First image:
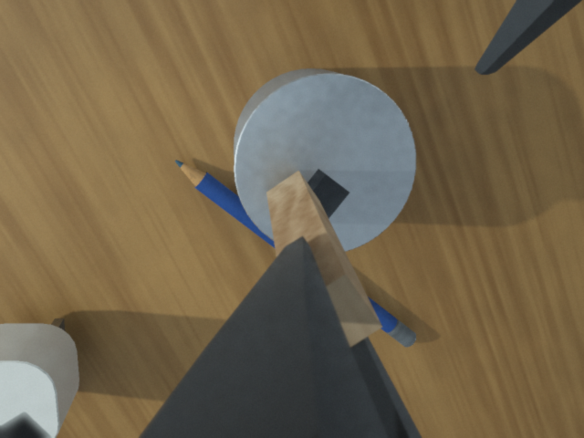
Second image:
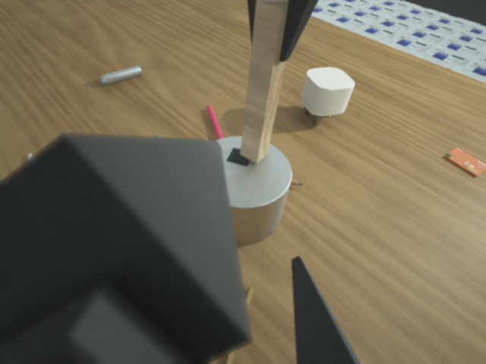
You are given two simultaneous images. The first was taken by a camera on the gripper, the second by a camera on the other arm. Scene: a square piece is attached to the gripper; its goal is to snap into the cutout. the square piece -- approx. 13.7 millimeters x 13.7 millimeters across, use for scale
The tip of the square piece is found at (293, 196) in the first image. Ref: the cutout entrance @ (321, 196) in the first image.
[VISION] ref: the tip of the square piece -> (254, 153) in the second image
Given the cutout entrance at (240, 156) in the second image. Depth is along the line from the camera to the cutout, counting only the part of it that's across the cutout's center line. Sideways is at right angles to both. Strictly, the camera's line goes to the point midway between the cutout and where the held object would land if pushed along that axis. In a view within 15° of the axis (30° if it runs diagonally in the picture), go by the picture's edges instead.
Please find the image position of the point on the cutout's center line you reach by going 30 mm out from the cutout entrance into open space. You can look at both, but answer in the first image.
(336, 222)

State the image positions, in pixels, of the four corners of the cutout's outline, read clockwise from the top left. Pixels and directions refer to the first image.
(318, 168), (350, 192), (324, 224), (292, 201)

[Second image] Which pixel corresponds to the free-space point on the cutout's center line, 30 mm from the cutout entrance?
(242, 120)

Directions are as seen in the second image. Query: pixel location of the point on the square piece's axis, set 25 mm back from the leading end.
(258, 124)

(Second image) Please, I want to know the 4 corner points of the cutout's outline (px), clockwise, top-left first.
(233, 147), (253, 152), (247, 166), (226, 161)

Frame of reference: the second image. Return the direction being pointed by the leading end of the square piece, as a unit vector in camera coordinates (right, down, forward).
[-0.09, 0.67, 0.73]

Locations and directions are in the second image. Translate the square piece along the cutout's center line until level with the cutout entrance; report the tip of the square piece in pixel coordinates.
(254, 154)

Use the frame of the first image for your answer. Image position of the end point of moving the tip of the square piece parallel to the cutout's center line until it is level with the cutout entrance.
(293, 196)

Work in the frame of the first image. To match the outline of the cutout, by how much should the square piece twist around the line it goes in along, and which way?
Anticlockwise, 18.3°.

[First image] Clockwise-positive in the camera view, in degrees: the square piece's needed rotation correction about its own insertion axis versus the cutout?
-18.3°

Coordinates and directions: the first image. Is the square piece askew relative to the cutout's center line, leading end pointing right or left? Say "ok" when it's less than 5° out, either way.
ok

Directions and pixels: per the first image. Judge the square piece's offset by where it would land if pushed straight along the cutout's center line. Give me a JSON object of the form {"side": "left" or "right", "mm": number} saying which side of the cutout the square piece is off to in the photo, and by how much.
{"side": "left", "mm": 8.9}

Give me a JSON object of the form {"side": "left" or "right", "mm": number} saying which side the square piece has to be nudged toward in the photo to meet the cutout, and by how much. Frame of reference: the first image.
{"side": "right", "mm": 8.9}

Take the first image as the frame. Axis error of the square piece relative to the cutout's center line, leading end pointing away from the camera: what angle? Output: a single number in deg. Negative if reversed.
0.8

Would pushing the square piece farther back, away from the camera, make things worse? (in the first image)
No

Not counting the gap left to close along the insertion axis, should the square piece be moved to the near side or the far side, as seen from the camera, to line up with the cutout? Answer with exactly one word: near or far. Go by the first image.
far

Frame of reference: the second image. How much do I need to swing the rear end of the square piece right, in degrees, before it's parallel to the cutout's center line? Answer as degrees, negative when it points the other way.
-1.3
